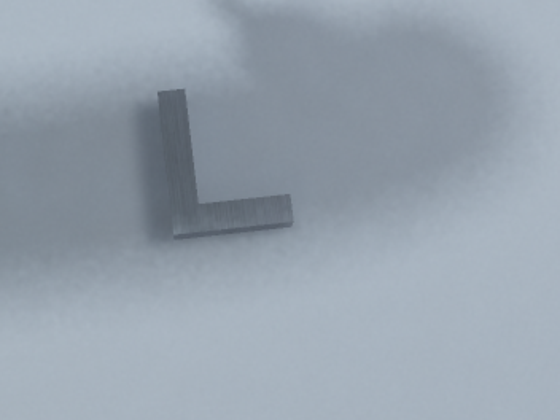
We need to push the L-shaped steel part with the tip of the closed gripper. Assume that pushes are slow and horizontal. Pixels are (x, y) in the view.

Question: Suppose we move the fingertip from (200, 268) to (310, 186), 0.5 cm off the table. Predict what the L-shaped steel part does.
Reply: It slides, and turns counterclockwise by about 25° (seen from above).
